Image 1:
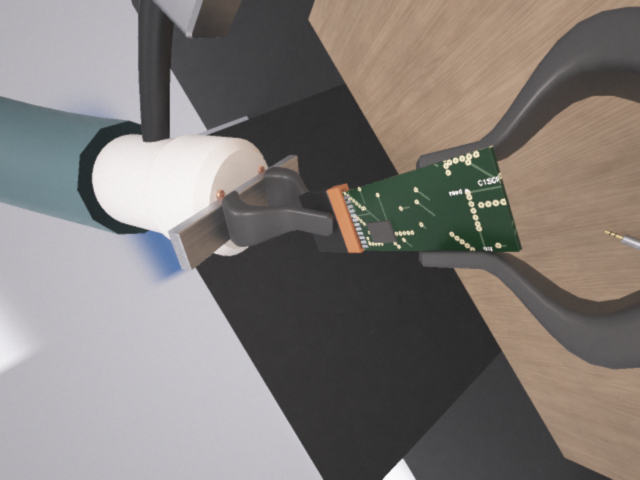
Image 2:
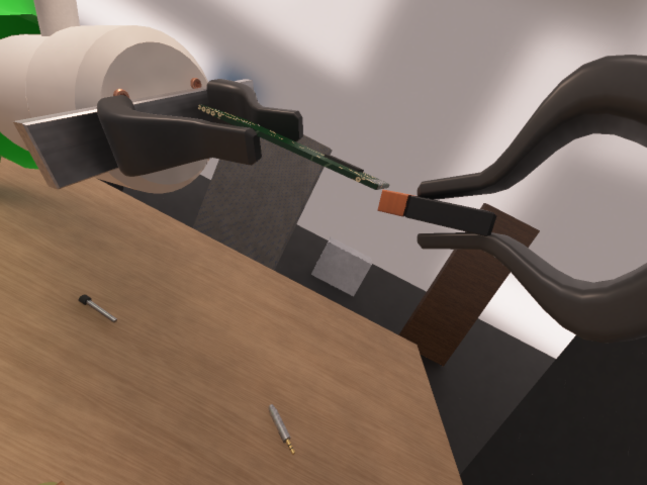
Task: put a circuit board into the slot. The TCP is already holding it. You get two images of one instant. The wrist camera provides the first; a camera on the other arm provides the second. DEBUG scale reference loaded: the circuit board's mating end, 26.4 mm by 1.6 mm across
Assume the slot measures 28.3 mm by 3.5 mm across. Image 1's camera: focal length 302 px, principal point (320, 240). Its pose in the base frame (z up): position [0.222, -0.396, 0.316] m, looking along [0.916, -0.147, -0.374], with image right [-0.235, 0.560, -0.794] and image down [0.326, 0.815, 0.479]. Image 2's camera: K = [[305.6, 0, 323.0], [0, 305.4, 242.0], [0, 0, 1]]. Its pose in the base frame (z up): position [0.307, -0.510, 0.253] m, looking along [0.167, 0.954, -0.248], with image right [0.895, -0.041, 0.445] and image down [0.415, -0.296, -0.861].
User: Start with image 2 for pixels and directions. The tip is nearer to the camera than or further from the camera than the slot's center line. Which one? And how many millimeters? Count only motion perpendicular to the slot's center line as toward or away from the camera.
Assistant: Nearer, 0.2 mm

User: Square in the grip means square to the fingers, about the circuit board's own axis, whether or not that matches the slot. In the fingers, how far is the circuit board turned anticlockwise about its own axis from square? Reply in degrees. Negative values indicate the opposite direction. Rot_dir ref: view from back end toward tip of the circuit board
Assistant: 22.9

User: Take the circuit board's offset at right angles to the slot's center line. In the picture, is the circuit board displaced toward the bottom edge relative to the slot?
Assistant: No

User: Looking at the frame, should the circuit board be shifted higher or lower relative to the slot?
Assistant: Lower

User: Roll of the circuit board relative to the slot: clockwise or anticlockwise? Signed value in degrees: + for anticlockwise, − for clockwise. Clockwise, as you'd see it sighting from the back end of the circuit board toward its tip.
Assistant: -2.1

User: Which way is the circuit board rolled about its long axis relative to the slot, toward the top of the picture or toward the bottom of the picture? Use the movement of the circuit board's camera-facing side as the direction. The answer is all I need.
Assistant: Down

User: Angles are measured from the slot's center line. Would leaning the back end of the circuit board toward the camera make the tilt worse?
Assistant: Yes

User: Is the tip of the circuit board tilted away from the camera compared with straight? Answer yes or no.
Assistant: yes
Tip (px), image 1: (354, 221)
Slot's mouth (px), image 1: (353, 218)
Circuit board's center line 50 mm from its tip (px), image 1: (456, 207)
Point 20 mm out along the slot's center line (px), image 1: (392, 215)
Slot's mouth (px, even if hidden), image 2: (391, 200)
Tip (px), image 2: (384, 186)
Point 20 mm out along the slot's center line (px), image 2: (334, 188)
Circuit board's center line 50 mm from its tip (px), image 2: (254, 128)
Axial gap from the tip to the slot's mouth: 3.3 mm
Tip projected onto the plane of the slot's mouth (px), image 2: (394, 189)
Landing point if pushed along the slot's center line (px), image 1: (348, 221)

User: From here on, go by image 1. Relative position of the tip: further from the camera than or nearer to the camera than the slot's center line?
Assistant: Nearer

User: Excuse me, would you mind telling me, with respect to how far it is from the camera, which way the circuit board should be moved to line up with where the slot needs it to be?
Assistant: Farther from the camera
